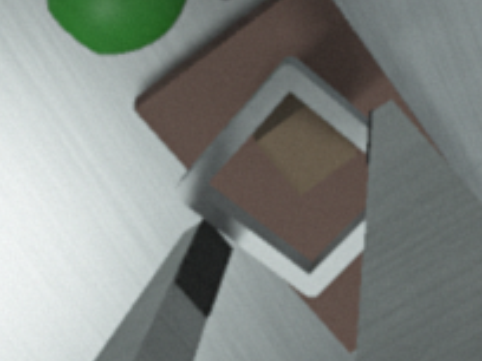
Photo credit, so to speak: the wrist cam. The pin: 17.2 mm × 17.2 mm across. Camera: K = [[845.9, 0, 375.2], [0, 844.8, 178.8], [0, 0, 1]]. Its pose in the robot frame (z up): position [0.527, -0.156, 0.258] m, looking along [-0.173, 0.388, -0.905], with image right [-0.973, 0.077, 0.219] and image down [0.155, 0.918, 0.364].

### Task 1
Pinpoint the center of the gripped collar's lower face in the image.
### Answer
x=302, y=175

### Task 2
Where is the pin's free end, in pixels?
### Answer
x=307, y=147

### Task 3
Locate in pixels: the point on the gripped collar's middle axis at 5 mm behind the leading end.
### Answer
x=300, y=186

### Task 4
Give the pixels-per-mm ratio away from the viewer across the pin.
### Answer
4.0

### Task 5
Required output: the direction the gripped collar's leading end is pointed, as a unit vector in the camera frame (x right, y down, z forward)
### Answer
[0.01, -0.40, 0.92]

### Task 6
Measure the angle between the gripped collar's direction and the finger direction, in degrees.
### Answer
0.0 deg

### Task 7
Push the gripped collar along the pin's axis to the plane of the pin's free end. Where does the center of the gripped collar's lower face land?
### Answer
x=281, y=122

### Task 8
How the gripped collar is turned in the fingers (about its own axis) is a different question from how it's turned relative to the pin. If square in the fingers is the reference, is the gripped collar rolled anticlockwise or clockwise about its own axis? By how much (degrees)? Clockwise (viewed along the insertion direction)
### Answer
Anticlockwise, 14.5 deg

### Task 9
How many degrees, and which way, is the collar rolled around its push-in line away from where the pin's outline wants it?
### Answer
14.5° counterclockwise.

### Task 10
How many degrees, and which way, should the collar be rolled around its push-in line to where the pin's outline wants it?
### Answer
14.5° clockwise.

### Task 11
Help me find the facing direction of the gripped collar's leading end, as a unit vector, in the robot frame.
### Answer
[-0.23, -0.01, -0.97]

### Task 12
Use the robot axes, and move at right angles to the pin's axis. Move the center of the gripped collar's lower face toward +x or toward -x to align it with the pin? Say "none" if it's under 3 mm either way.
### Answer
-x

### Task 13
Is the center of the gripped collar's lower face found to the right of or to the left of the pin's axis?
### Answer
Left

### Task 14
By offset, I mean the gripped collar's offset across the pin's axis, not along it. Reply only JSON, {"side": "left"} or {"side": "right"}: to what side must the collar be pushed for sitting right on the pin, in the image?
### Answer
{"side": "right"}

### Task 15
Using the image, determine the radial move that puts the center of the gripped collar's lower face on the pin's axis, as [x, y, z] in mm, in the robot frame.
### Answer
[-5.2, 7.0, 0.0]

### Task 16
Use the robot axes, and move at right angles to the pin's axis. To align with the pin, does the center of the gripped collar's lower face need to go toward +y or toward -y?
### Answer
+y

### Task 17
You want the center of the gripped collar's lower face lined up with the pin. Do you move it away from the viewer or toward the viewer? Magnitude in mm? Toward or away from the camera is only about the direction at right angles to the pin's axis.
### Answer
Away, 8 mm

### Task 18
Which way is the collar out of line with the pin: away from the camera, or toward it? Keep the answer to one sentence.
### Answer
It is out of line toward the camera.

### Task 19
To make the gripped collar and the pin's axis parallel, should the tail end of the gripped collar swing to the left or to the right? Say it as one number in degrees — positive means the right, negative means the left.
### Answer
13.2

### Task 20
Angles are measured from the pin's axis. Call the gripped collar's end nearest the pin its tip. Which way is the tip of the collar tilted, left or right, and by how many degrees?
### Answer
Right, 13.2 degrees

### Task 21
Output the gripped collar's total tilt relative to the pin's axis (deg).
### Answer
13.5 deg
